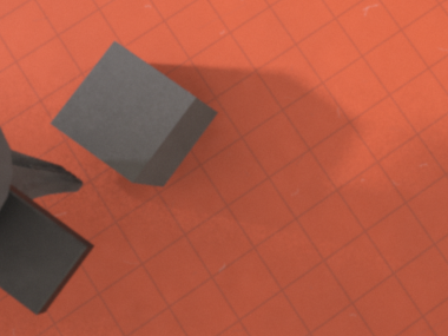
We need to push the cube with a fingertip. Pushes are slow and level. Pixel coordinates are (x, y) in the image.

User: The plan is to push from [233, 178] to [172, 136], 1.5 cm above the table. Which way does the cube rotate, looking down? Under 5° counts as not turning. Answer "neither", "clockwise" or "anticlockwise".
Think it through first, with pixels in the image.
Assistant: In the image, it goes mostly left.
The center of mass is at [140, 117]. Projected to the push's height, it's at [144, 119].
The push's line passes through the center of mass.
Pushing left, through the center of mass, slides it with almost no turn.
Answer: neither
